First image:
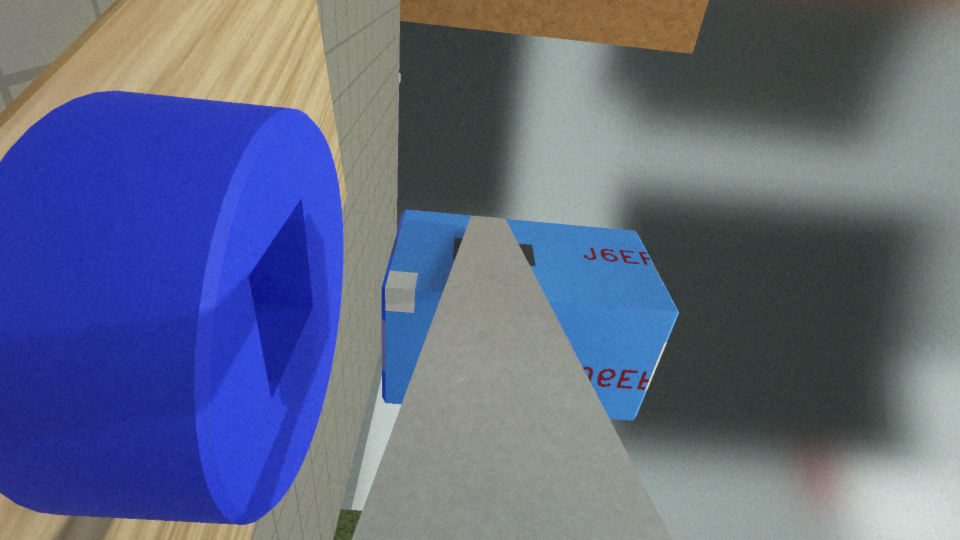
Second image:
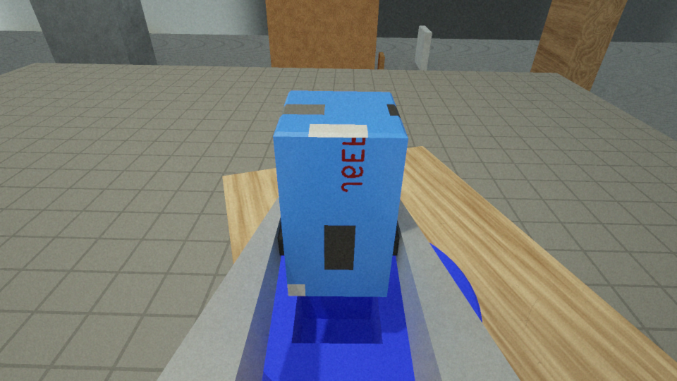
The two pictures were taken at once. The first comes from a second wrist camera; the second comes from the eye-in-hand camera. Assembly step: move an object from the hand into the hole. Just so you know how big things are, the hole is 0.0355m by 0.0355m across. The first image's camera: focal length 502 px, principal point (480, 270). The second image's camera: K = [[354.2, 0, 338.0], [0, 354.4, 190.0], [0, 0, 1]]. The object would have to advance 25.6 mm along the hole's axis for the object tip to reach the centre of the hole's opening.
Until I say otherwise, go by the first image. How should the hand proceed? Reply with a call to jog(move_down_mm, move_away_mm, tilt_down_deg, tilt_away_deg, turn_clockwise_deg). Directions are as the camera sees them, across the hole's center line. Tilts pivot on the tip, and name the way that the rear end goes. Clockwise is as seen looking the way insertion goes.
jog(0.2, 0.0, 0, 0, 0)
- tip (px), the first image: (392, 302)
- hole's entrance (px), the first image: (287, 294)
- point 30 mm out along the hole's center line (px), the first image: (409, 304)
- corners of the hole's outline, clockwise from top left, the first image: (301, 197), (313, 306), (271, 399), (248, 276)
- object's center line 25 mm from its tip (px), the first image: (492, 310)
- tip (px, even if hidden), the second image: (337, 262)
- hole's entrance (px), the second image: (337, 305)
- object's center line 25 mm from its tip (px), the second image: (338, 211)
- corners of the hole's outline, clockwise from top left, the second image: (299, 274), (375, 274), (382, 343), (291, 343)
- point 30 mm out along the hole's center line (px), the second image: (338, 254)
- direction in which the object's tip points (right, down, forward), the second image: [-0.01, 0.83, 0.56]
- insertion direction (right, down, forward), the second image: [-0.01, 0.83, 0.56]
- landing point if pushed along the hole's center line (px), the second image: (336, 305)
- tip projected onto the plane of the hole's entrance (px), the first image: (287, 293)
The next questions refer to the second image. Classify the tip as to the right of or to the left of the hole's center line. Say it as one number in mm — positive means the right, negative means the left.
0
